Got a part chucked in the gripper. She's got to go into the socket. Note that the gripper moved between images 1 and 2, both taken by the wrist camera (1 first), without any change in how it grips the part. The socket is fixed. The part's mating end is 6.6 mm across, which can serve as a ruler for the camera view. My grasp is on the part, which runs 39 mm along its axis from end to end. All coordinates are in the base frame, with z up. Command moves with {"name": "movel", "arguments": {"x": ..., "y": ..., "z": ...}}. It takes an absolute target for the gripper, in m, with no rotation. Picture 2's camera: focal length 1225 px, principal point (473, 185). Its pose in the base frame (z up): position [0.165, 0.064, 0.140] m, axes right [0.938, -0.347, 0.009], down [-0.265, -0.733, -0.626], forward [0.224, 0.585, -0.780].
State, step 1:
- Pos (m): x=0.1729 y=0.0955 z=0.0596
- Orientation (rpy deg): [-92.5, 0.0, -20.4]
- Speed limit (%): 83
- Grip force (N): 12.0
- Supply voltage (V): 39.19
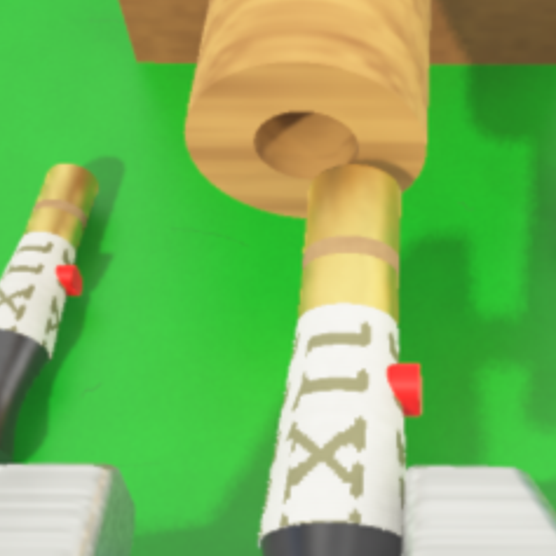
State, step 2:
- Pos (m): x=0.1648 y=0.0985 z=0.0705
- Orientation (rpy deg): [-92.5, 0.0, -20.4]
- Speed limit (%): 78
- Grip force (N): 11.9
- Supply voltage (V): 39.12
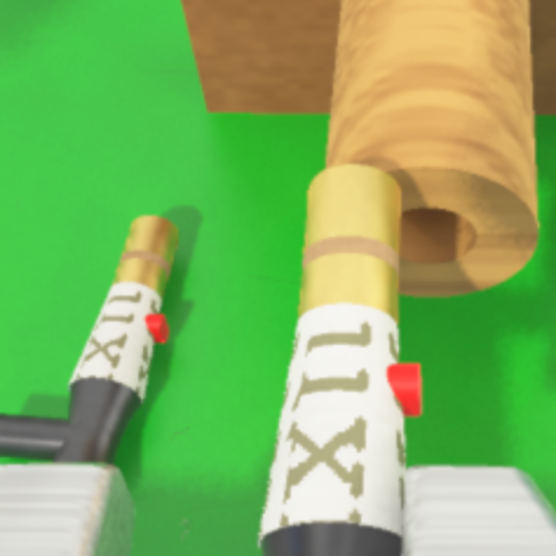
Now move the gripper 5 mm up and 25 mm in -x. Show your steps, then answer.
Now at x=0.1648 y=0.0985 z=0.0705
Move by x=-0.0250 y=0.0000 z=0.0050
x: 0.1648 - 0.0250 = 0.1398
y: 0.0985 + 0.0000 = 0.0985
z: 0.0705 + 0.0050 = 0.0755
Final answer: {"name": "movel", "arguments": {"x": 0.1398, "y": 0.0985, "z": 0.0755}}

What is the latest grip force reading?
11.9 N

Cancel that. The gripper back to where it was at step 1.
{"name": "movel", "arguments": {"x": 0.1729, "y": 0.0955, "z": 0.0596}}
